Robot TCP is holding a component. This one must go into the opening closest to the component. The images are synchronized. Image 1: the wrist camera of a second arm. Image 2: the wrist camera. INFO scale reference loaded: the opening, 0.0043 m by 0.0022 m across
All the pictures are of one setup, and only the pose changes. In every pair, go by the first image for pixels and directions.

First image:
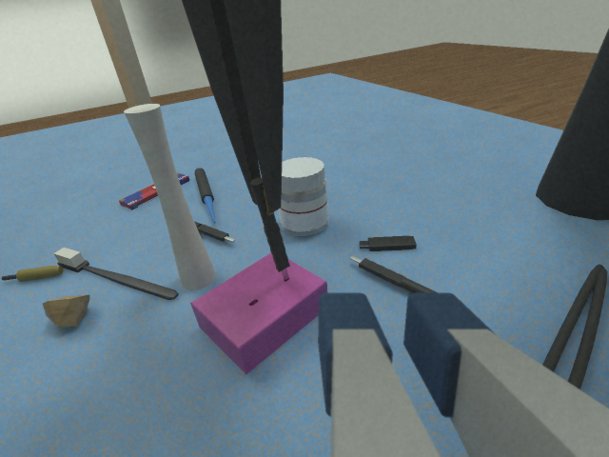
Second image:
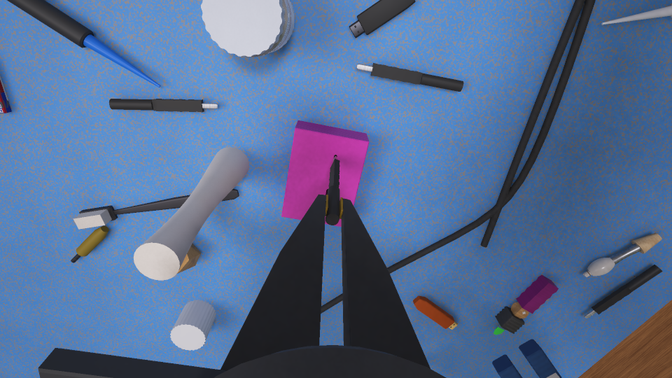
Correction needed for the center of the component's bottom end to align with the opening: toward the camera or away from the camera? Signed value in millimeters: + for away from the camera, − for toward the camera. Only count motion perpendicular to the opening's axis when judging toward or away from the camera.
-0.1
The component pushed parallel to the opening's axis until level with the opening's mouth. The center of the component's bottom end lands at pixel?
(286, 279)

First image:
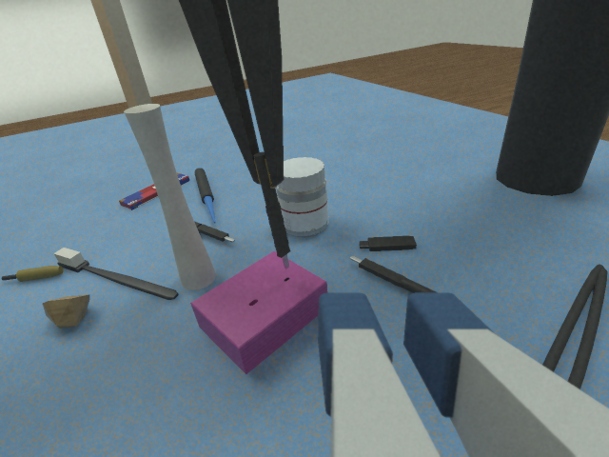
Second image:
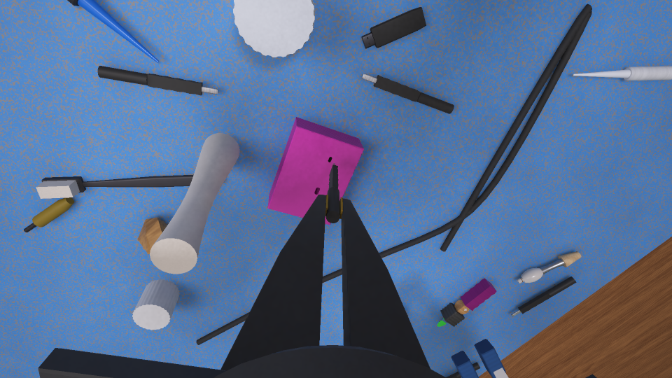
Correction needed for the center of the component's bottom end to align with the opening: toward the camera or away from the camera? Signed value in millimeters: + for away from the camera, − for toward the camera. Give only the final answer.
0.7
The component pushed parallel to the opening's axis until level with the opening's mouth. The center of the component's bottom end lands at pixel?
(289, 279)

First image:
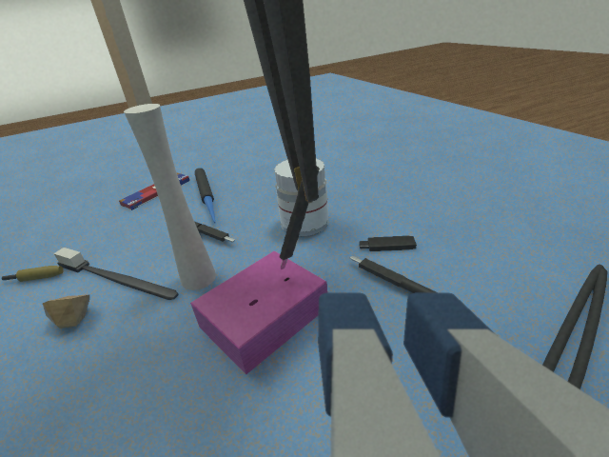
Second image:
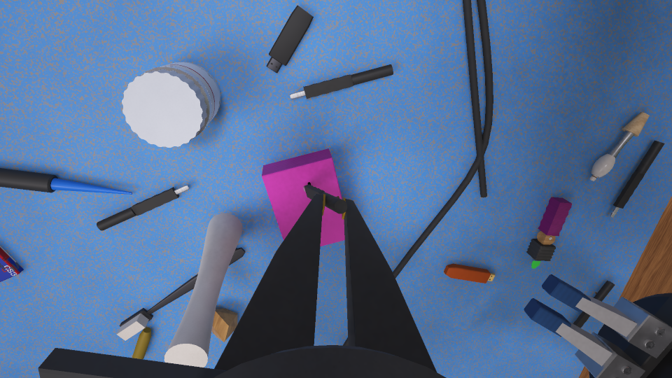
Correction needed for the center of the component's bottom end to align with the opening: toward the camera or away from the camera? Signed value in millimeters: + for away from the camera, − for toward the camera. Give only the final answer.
-3.5
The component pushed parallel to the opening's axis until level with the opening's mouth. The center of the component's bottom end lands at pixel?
(283, 276)

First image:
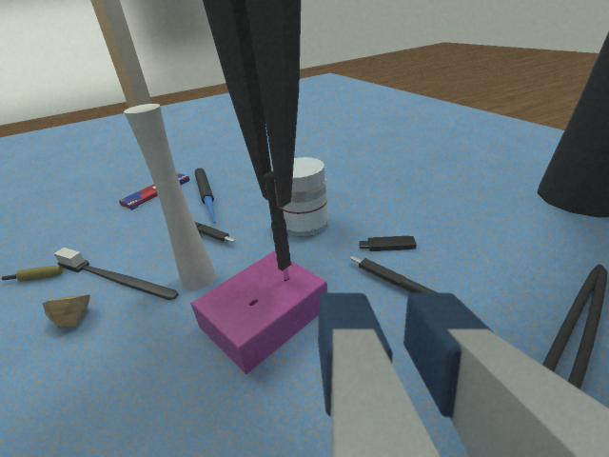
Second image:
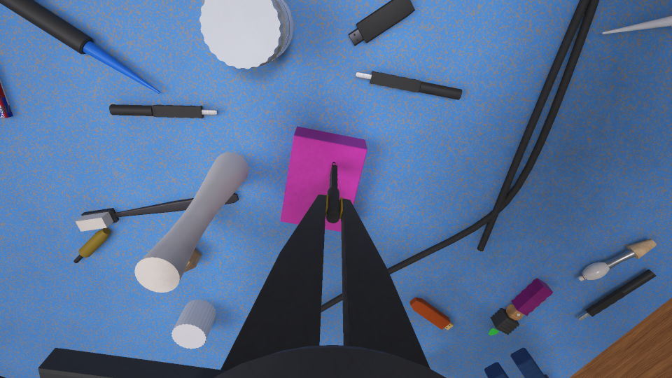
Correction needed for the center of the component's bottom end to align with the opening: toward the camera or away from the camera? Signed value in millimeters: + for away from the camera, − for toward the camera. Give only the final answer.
0.0
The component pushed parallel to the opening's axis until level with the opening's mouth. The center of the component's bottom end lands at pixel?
(286, 279)

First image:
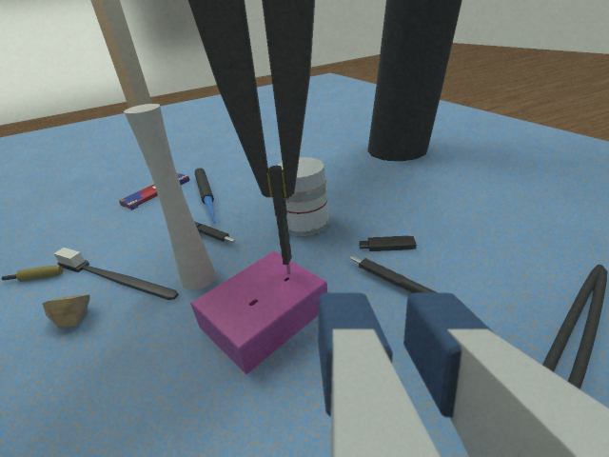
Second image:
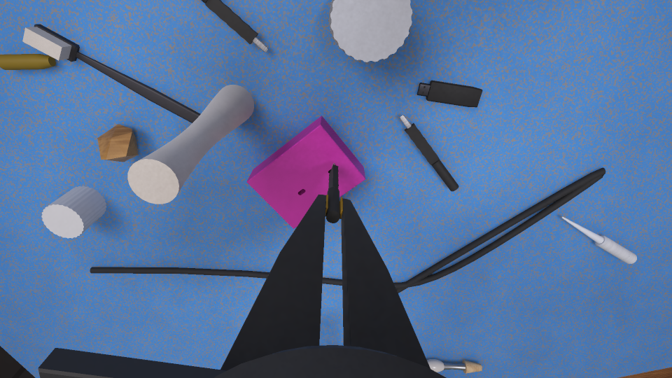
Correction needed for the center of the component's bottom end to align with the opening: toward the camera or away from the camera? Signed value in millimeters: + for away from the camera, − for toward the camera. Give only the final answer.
-4.7
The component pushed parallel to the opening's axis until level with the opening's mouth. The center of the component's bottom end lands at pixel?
(289, 274)
